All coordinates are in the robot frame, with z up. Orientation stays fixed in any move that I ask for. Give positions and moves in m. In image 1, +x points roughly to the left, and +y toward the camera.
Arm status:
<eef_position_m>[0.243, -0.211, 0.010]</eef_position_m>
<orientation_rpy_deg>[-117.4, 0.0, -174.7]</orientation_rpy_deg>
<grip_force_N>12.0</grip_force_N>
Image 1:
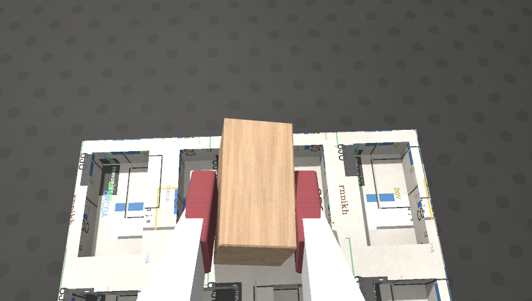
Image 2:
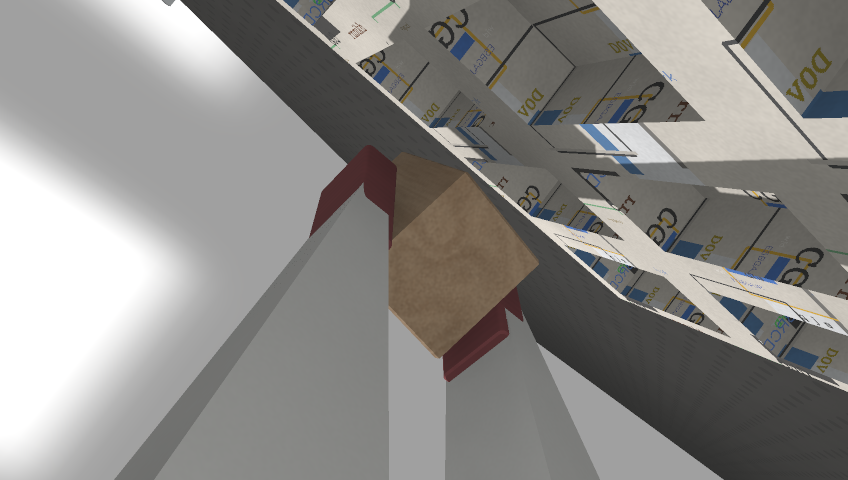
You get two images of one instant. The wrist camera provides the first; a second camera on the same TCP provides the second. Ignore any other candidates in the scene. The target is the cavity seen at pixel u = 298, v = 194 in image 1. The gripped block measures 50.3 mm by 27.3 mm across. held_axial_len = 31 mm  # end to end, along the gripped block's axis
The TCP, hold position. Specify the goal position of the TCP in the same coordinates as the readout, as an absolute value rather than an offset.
[0.243, -0.211, 0.010]
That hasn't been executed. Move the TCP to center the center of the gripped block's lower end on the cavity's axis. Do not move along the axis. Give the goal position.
[0.221, -0.224, 0.010]
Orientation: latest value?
[-117.4, 0.0, -174.7]
